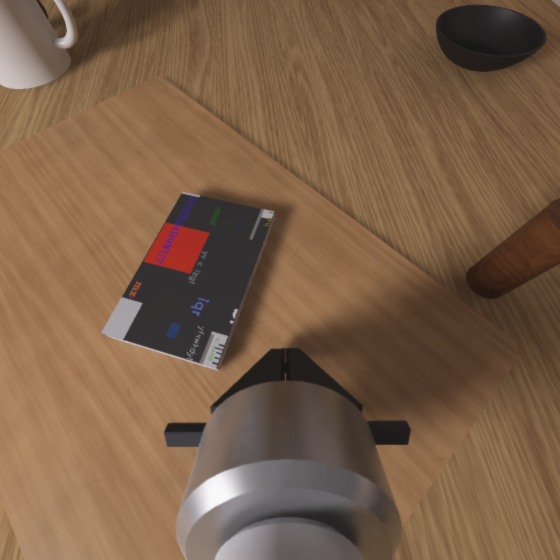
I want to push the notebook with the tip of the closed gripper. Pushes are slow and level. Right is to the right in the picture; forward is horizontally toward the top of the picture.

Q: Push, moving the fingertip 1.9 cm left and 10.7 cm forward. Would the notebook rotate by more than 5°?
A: Yes

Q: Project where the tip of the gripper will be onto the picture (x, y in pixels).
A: (261, 223)

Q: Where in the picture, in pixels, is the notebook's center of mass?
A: (198, 269)

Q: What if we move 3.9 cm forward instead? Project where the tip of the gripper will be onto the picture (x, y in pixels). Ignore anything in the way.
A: (284, 299)

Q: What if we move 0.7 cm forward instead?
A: (285, 343)
